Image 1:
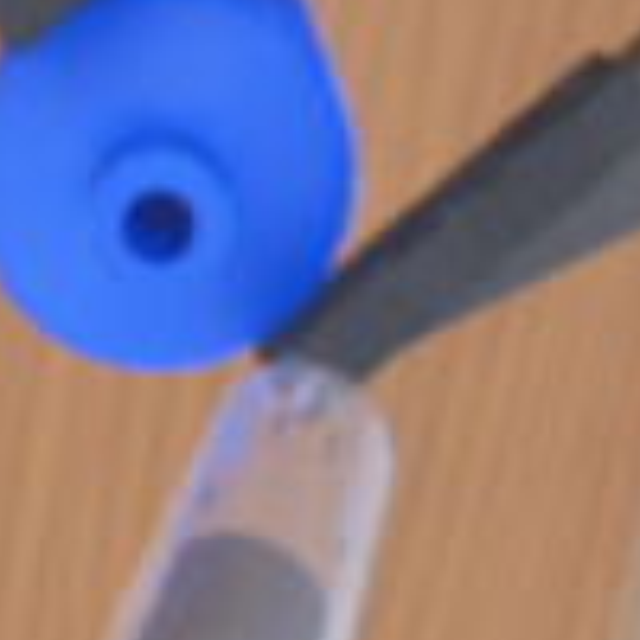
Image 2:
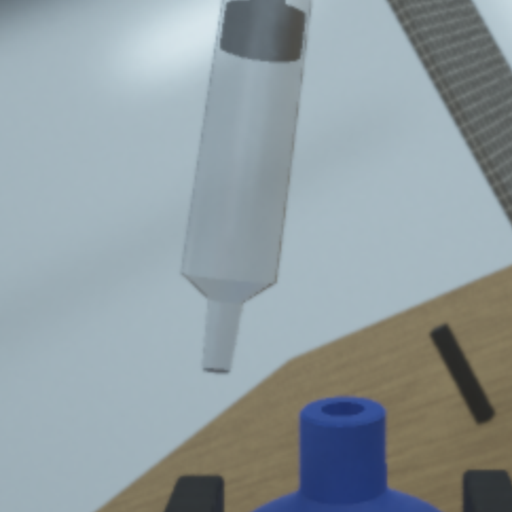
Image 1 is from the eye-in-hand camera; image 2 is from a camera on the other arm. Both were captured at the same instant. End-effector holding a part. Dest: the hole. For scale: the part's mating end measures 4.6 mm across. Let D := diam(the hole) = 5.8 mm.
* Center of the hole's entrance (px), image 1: (158, 226)
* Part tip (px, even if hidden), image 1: (316, 403)
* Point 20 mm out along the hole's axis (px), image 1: (159, 300)
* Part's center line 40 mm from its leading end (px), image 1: (240, 615)
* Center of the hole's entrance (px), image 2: (342, 408)
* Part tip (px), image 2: (216, 370)
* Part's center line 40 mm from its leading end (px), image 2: (257, 70)
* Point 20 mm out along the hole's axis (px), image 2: (342, 254)
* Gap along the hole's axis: 5.7 mm
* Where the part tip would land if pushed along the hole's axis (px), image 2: (215, 416)
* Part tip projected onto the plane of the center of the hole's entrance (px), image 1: (311, 379)

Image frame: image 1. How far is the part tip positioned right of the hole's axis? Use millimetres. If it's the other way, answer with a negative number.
10.3

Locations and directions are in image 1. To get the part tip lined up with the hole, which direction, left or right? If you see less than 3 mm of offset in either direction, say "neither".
Left

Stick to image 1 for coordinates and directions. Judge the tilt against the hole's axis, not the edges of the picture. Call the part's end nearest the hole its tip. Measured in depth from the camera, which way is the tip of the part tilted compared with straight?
Away from the camera

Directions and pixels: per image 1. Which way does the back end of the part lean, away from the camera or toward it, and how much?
Toward the camera, 2 degrees.

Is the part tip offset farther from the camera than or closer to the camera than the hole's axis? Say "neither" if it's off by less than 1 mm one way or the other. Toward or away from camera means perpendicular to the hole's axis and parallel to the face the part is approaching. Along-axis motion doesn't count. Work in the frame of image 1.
Farther

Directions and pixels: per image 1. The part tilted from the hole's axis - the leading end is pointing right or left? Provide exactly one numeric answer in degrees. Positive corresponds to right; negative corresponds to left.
10

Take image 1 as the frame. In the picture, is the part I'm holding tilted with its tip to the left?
No

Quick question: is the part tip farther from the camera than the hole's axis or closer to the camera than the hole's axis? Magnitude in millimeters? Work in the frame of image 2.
Closer, 0.6 mm
